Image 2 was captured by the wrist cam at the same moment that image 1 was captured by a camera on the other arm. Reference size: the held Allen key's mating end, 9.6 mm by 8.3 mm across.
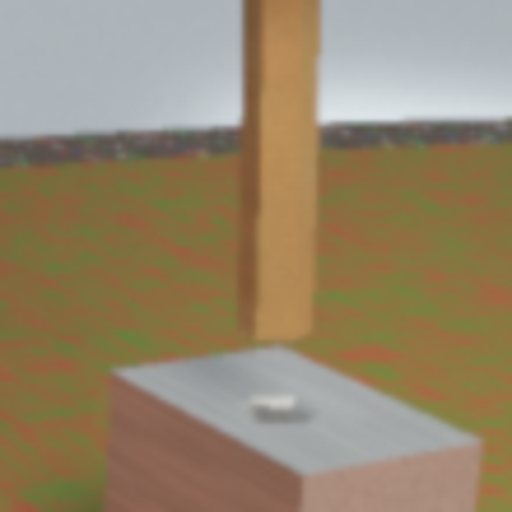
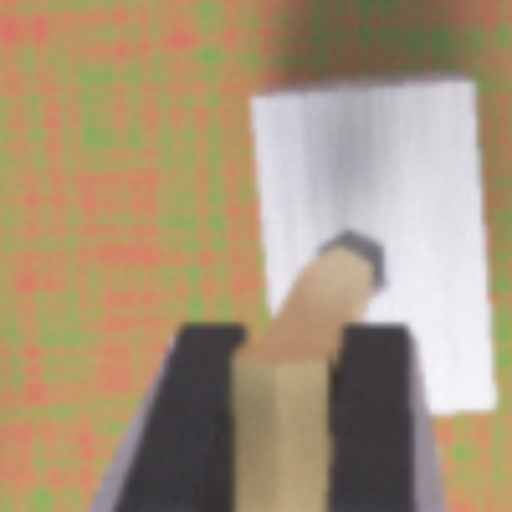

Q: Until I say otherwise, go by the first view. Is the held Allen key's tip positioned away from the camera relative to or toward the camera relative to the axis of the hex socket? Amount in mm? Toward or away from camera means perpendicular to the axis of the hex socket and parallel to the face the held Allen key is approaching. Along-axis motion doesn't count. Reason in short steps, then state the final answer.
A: Leading end at x=274, y=334, hex socket at x=277, y=410
Gap along the axis ≈ 10.5 mm
Pushed straight in, it lands at x=268, y=412
Its miss has a component of 2.3 px toward the camera
Scale that way ≈ 2.43 px/mm
Offset = 2.3 / 2.43 = 0.9 mm
Final answer: toward, 0.9 mm

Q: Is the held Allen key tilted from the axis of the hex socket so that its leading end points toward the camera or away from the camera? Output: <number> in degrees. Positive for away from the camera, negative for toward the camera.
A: 2

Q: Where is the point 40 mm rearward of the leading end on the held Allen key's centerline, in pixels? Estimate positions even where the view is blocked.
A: x=281, y=25

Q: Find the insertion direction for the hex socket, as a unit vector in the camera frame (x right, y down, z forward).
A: [-0.01, 0.91, 0.41]

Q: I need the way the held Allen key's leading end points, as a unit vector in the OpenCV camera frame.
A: [0.03, 0.90, 0.42]

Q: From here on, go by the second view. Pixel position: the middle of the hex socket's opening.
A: x=351, y=266

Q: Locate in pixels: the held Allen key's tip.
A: x=338, y=281

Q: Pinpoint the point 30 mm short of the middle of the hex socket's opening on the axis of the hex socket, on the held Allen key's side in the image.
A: x=344, y=309

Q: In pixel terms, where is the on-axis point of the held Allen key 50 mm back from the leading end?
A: x=297, y=374

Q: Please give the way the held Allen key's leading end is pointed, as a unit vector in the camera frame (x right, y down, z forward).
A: [0.06, -0.19, 0.98]

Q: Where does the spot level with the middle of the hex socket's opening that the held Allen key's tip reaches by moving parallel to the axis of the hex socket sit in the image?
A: x=340, y=267

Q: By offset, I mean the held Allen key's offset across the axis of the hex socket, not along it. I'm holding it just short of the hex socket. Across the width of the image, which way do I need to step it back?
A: To the right.

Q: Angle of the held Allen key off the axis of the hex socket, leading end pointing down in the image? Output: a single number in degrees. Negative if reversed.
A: 0
